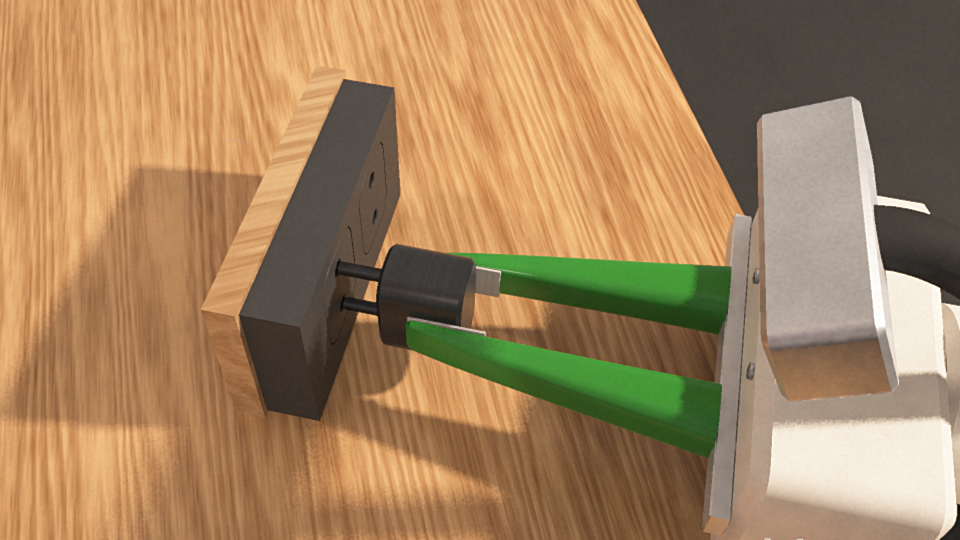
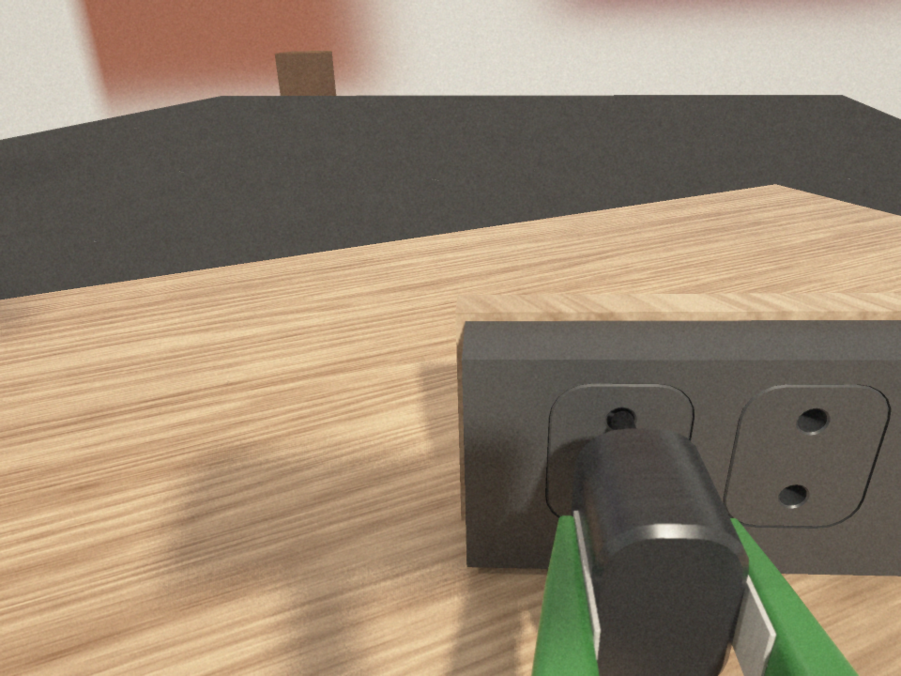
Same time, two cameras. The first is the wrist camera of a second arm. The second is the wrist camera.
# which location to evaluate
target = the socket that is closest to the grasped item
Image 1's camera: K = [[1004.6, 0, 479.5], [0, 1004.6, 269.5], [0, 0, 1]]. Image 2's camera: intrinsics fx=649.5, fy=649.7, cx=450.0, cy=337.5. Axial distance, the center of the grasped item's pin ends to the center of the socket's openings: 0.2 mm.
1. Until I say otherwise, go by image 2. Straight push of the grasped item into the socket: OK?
Yes. It's lined up and straight, so guide it straight in.
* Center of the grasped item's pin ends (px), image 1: [341, 285]
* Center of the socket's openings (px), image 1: [340, 286]
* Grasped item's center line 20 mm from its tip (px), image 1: [401, 297]
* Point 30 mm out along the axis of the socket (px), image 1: [431, 304]
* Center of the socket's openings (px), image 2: [616, 458]
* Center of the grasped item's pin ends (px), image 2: [617, 457]
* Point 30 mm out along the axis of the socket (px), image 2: [647, 566]
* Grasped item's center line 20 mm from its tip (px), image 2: [636, 523]
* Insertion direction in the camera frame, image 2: [0.06, -0.44, 0.90]
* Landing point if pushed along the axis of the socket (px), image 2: [617, 456]
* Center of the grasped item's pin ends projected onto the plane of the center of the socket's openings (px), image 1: [340, 285]
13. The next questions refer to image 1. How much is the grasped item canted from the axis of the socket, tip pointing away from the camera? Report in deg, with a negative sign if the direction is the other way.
+0.3
